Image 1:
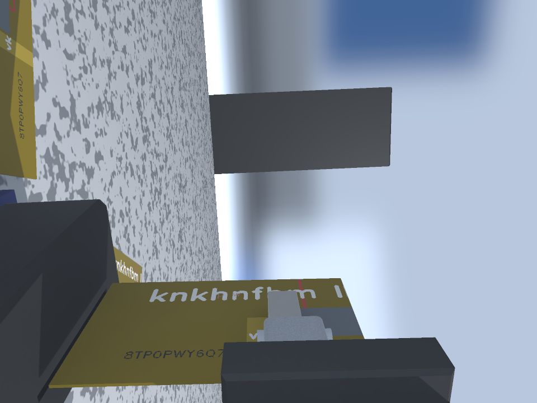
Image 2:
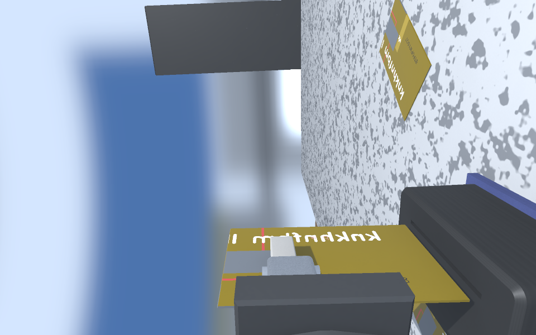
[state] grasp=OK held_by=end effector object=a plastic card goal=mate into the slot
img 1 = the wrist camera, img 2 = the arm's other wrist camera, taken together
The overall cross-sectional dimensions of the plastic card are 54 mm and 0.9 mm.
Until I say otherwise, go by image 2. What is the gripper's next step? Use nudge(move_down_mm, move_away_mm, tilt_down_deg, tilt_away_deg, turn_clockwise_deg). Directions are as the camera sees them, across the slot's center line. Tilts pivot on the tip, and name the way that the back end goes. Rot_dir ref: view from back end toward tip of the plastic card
nudge(-1.5, -2.2, 1, 1, 0)
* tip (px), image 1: [86, 325]
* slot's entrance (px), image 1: [78, 334]
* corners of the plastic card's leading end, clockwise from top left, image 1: [111, 284], [111, 286], [50, 384], [50, 381]
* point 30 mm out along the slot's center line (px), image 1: [173, 330]
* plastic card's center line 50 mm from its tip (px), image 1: [244, 322]
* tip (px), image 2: [431, 256]
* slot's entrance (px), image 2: [439, 252]
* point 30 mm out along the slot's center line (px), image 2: [366, 255]
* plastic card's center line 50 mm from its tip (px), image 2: [312, 259]
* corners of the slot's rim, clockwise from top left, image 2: [411, 219], [481, 293], [480, 299], [410, 223]
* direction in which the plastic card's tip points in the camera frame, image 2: [1.00, -0.02, 0.02]
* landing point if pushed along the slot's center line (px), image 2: [437, 256]
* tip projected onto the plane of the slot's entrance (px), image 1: [78, 326]
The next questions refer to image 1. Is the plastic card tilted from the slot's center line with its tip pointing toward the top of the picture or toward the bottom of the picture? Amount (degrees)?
up, 1°
